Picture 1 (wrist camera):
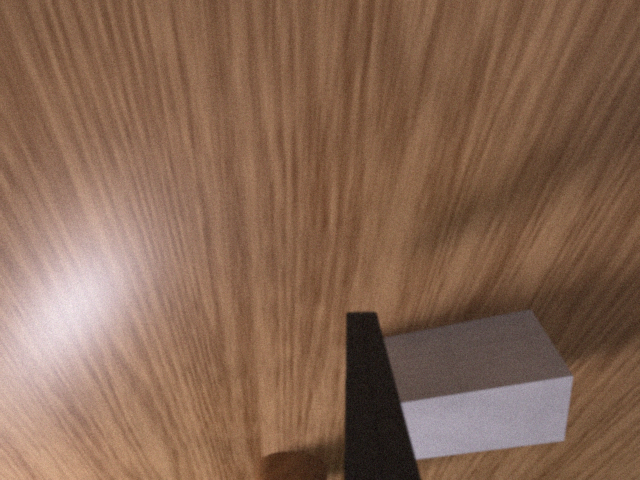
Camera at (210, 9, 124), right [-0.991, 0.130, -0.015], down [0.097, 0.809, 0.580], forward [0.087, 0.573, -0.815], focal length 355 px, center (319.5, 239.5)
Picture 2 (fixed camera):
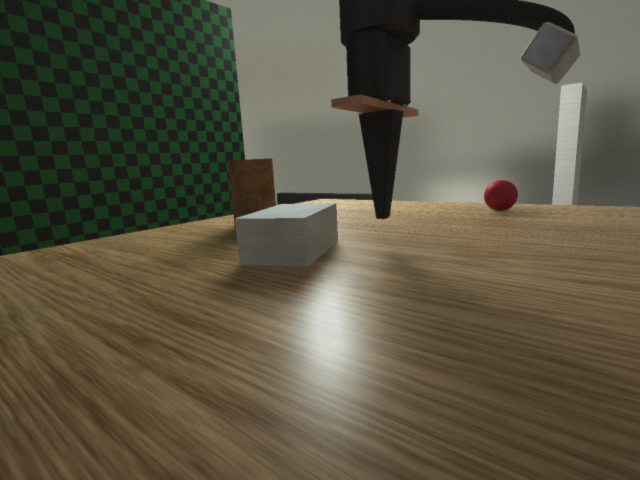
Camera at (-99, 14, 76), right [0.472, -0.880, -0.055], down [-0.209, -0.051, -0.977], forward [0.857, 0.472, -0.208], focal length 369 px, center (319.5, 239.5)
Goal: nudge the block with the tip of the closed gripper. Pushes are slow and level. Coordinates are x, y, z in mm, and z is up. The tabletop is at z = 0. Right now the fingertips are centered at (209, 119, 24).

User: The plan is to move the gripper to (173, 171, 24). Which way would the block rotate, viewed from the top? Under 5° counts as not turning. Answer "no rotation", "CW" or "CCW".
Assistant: no rotation
